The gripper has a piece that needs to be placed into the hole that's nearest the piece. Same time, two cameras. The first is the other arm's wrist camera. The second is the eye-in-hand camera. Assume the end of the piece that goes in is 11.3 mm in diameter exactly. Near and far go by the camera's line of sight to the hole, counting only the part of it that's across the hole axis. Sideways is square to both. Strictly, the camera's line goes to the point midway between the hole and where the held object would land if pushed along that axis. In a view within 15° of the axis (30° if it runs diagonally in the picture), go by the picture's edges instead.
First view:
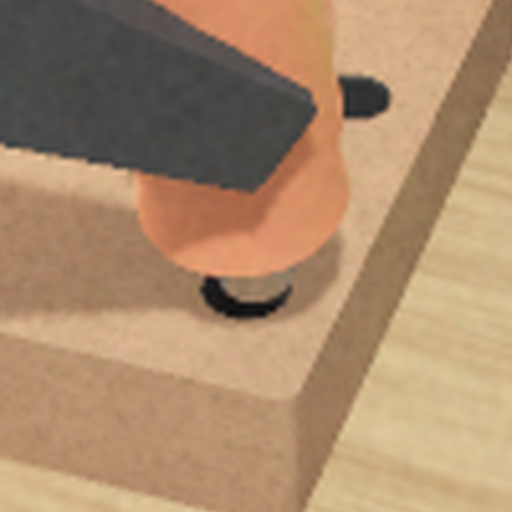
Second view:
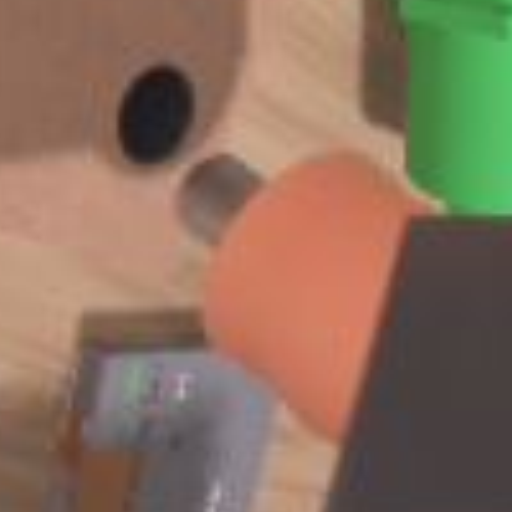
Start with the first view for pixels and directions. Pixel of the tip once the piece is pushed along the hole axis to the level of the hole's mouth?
(257,322)
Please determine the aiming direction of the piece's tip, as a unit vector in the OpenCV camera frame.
[0.07, 0.62, 0.78]
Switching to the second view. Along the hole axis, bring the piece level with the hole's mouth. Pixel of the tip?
(158,170)
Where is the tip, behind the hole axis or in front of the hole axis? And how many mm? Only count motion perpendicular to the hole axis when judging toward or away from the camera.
4.0 mm behind
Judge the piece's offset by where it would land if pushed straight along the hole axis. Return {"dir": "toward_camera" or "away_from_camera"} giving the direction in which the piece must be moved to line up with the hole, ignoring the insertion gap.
{"dir": "toward_camera"}
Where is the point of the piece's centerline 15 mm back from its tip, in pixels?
(281,246)
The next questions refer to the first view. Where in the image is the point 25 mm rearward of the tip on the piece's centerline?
(238,162)
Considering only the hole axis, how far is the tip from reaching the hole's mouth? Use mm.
9.9 mm
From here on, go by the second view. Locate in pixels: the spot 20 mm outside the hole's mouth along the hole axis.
(264,154)
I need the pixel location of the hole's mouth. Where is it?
(156,115)
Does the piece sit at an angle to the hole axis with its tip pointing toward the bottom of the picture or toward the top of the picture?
up
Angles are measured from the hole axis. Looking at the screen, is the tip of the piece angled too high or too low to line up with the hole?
Too high
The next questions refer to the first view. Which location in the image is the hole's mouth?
(246,288)
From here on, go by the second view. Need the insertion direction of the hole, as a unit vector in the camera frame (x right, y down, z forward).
[-0.80, -0.17, 0.58]
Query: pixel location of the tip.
(208,190)
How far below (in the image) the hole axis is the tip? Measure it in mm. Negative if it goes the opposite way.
+6.9
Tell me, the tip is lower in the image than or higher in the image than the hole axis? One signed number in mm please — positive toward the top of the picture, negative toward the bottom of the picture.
-6.9
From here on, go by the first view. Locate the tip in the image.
(255,273)
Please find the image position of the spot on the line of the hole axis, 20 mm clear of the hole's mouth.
(243,186)
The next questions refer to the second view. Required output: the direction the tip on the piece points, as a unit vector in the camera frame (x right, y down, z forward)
[-0.70, -0.36, 0.61]
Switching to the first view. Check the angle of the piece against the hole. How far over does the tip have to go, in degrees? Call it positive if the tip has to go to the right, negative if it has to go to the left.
-5°
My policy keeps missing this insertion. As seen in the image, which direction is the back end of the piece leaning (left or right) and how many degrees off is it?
Left, 5 degrees
